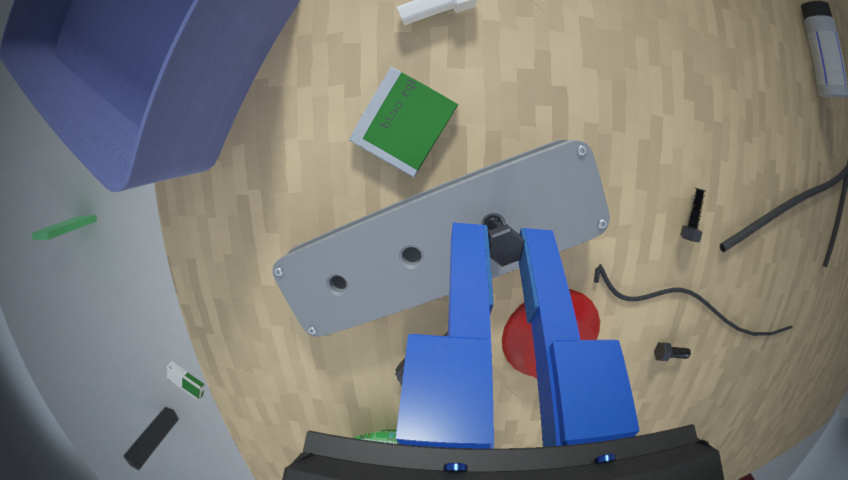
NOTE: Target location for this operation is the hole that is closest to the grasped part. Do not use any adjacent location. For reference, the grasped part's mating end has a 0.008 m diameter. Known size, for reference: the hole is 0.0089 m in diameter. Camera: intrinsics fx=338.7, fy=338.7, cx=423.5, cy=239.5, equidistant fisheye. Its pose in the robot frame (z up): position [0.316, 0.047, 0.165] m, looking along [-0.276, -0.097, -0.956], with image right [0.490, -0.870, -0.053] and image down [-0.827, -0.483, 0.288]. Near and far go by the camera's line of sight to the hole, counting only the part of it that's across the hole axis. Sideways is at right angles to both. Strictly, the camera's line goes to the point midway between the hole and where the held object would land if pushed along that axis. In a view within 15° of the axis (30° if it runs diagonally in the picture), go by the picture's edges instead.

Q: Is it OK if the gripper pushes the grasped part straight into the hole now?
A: Yes. It's lined up and straight, so guide it straight in.
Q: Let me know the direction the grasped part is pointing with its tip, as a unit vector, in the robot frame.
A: [0.00, 0.00, -1.00]
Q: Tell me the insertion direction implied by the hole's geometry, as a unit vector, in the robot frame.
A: [0.00, 0.00, -1.00]
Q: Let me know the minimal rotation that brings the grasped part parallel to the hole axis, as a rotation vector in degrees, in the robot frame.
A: [0, 0, 0]
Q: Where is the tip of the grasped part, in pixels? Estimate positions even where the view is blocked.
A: (493, 226)
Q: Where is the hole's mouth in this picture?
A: (493, 225)
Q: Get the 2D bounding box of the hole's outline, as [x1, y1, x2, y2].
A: [483, 215, 503, 235]
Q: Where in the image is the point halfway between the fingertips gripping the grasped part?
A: (501, 235)
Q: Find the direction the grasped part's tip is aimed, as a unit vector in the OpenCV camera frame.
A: [0.06, -0.29, 0.96]
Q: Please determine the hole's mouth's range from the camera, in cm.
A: 14.9 cm
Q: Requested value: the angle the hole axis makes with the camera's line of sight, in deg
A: 17°
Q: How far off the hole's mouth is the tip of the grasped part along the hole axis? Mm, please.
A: 2.2 mm
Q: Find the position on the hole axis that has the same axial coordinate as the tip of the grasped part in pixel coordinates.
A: (494, 226)
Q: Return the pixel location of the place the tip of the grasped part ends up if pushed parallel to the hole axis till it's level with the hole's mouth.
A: (493, 225)
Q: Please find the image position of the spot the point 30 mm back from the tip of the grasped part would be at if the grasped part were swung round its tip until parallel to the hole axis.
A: (506, 248)
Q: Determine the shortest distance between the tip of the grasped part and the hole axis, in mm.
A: 0.2 mm
